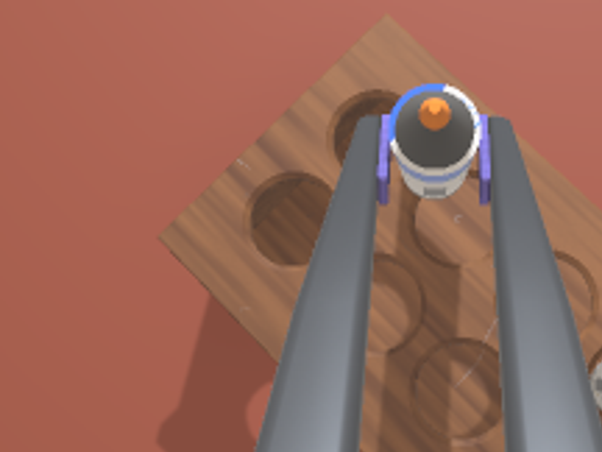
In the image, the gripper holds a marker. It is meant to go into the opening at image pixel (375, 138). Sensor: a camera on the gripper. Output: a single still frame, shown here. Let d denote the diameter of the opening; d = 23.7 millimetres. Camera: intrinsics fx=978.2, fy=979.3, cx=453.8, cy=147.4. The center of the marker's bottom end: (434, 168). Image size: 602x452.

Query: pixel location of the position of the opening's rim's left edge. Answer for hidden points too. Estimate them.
(331, 138)

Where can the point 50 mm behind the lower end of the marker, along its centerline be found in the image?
(434, 148)

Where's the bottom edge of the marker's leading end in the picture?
(434, 196)

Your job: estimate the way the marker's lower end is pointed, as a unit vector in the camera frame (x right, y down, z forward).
[-0.02, 0.11, 0.99]

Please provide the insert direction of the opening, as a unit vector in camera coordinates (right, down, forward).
[0.05, 0.22, 0.97]

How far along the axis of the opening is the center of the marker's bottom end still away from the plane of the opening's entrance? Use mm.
Can't tell exactly at this size: about 0 to 21 mm. A closer look would help.

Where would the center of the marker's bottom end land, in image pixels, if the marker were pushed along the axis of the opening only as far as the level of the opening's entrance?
(434, 169)

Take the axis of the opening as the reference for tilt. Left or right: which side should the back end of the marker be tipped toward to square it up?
Left

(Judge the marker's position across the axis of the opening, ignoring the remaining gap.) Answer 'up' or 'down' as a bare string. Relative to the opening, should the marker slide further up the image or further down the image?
up

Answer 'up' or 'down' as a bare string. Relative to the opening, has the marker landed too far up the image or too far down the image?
down

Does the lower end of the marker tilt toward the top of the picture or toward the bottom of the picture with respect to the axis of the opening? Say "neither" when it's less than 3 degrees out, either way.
up

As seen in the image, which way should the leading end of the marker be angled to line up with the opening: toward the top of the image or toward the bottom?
bottom
